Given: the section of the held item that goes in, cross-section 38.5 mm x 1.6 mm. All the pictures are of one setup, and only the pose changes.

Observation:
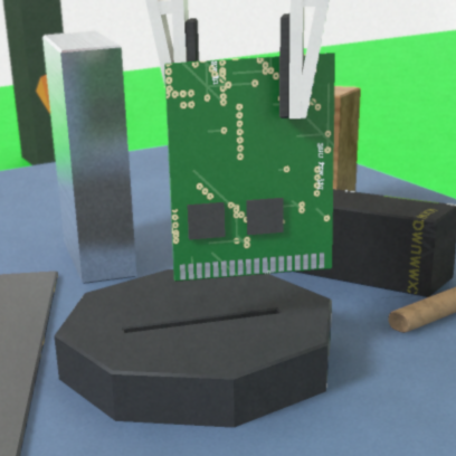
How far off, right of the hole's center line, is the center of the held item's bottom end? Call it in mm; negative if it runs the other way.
12.7
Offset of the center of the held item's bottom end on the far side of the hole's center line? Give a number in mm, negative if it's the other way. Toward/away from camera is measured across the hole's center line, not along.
-2.4
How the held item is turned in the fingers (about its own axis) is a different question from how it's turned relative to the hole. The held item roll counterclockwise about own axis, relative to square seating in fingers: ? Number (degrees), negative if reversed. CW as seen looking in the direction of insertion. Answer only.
19
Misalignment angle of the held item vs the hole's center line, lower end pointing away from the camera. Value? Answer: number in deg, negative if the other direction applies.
-7
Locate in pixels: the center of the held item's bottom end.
x=253, y=274
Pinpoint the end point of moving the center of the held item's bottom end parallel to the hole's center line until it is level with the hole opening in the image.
x=253, y=322
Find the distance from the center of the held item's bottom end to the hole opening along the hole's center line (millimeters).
12.7 mm

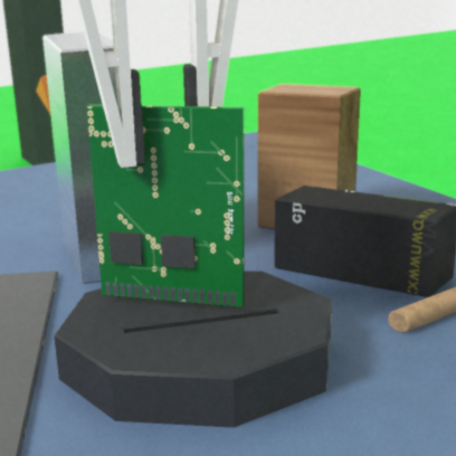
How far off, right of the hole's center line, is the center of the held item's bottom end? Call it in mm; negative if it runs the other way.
-7.7
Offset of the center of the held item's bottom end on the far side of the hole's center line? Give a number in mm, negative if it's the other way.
9.6
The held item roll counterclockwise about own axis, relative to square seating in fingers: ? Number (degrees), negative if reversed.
-30
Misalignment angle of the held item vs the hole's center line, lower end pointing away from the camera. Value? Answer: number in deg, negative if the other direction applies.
1
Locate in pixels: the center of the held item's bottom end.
x=171, y=300
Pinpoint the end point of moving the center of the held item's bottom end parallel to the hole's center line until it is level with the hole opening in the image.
x=171, y=306
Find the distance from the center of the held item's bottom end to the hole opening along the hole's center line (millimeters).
1.9 mm

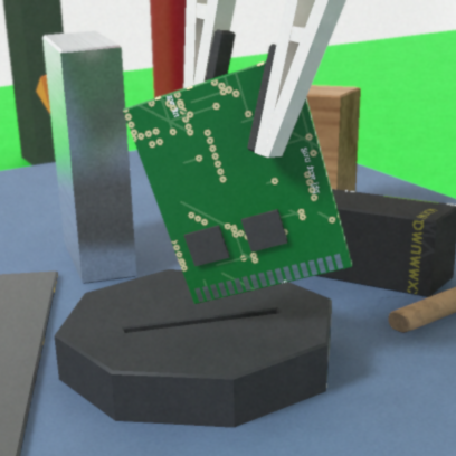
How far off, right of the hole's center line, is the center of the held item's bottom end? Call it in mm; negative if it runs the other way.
16.9
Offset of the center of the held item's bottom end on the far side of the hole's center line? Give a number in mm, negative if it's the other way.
-8.0
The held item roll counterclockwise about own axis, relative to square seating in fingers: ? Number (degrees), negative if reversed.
33
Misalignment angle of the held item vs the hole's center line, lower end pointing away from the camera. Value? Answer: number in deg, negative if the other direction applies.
2
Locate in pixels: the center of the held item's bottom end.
x=271, y=285
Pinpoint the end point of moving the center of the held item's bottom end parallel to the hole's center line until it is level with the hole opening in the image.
x=270, y=331
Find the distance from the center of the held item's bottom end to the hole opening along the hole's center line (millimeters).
12.0 mm

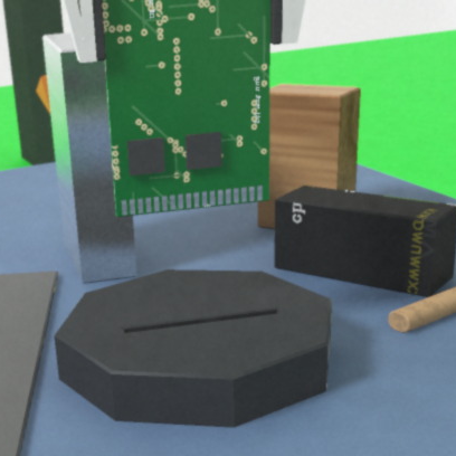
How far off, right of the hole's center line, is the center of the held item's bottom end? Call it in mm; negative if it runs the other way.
-1.3
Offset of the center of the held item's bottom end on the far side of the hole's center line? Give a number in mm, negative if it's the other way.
8.5
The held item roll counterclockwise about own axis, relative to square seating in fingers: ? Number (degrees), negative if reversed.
0
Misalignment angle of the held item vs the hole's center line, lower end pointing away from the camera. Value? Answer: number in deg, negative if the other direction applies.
-1
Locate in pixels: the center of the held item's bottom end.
x=193, y=208
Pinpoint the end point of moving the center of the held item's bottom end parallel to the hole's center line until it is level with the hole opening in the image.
x=196, y=307
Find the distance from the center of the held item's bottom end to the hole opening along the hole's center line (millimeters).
26.4 mm

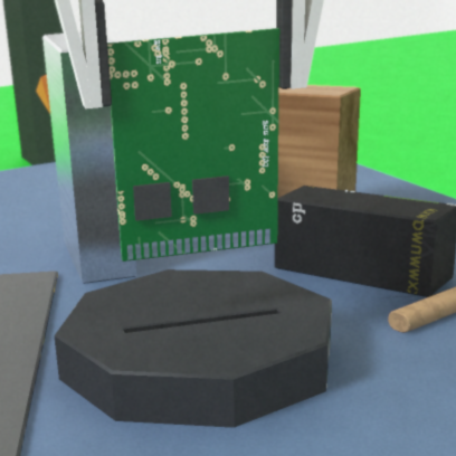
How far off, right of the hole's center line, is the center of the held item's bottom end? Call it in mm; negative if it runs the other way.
0.0
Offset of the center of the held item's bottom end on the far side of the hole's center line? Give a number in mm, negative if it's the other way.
0.0
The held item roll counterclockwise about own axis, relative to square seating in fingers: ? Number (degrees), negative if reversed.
0
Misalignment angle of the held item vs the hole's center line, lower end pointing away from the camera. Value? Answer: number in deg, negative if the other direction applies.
0
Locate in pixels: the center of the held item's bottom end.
x=200, y=251
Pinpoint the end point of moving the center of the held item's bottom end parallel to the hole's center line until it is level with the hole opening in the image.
x=202, y=320
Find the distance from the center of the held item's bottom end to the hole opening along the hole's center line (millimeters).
18.0 mm

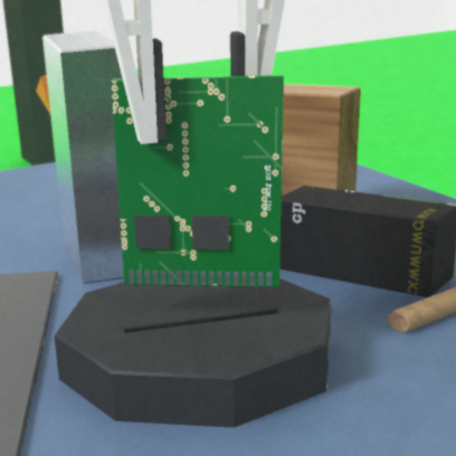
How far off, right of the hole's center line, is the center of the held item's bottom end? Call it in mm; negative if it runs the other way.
0.0
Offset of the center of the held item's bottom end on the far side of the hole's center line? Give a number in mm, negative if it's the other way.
0.3
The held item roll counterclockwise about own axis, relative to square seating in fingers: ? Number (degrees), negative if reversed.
-21
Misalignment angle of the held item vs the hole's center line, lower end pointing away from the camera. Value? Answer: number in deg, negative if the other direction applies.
0
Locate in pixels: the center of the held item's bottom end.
x=200, y=285
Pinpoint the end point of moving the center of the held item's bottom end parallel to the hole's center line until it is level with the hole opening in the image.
x=202, y=319
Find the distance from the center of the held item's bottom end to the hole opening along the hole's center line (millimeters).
9.3 mm

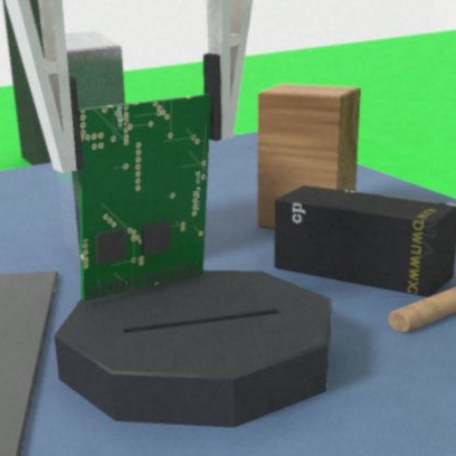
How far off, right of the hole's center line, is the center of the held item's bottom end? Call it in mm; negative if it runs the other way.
-14.8
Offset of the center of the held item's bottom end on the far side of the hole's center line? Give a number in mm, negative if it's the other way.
22.7
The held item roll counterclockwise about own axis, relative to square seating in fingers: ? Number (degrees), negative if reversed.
1
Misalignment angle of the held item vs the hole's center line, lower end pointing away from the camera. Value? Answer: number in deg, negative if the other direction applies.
1
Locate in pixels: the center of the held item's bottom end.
x=144, y=286
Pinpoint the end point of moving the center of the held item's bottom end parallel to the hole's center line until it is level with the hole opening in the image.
x=144, y=290
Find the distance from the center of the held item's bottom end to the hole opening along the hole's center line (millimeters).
1.1 mm

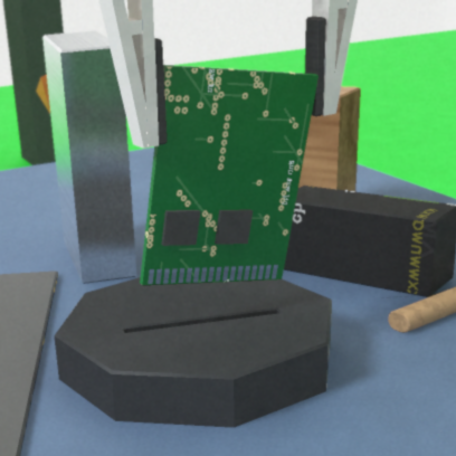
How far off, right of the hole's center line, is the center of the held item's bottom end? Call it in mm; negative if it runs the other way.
2.9
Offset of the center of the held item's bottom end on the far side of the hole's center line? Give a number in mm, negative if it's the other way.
-2.4
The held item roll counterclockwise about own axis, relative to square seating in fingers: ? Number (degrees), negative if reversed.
-4
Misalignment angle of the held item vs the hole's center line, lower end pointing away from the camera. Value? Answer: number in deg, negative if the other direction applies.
-2
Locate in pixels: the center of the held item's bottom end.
x=212, y=281
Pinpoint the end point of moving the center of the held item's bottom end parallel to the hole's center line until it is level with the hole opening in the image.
x=213, y=323
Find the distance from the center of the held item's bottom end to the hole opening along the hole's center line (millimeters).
11.1 mm
